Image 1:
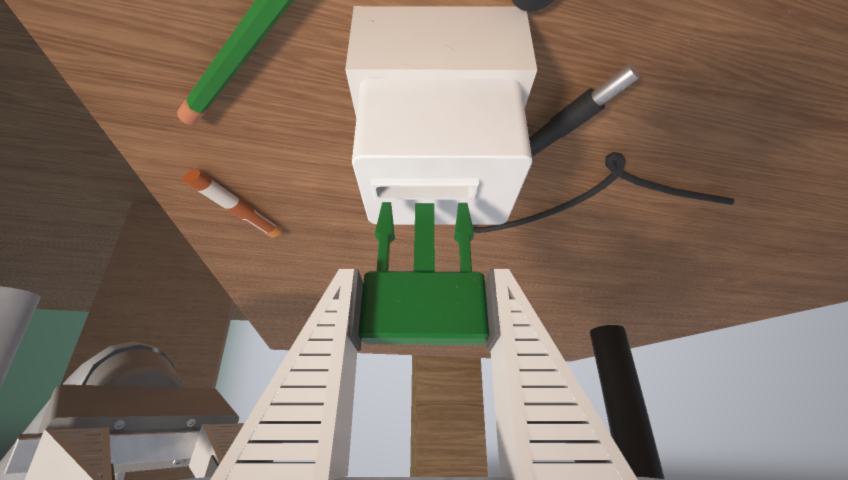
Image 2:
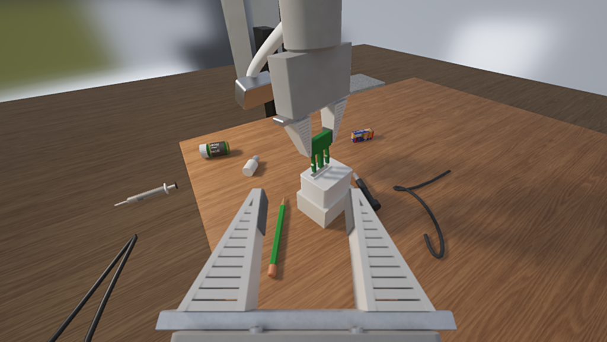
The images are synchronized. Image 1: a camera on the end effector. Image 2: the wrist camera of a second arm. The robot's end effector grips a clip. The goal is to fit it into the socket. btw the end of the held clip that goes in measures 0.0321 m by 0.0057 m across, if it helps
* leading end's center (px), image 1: x=424, y=207
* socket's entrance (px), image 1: x=424, y=192
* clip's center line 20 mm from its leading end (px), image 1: x=424, y=258
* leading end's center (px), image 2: x=320, y=167
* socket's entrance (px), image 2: x=320, y=170
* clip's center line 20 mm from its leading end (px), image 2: x=320, y=154
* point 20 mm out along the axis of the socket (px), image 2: x=320, y=158
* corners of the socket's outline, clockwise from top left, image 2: x=309, y=175, x=326, y=163, x=330, y=165, x=313, y=177
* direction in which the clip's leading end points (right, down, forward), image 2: [0.09, 0.80, 0.60]
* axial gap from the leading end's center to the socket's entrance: 5.5 mm
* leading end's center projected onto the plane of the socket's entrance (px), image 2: x=320, y=170
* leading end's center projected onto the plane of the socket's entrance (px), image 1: x=424, y=193
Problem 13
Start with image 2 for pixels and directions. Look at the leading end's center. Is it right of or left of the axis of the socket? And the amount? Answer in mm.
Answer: 0.3 mm right
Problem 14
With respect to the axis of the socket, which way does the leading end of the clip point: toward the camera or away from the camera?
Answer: toward
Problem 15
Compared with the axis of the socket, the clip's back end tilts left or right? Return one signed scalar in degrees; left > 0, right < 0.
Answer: 4
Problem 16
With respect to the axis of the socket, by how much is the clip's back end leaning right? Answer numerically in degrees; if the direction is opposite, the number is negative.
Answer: -4
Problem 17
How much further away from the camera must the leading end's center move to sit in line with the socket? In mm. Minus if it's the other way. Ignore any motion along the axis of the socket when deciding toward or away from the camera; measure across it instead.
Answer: 0.3
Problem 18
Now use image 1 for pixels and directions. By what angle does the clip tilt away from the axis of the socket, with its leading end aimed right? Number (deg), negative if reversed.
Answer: 0
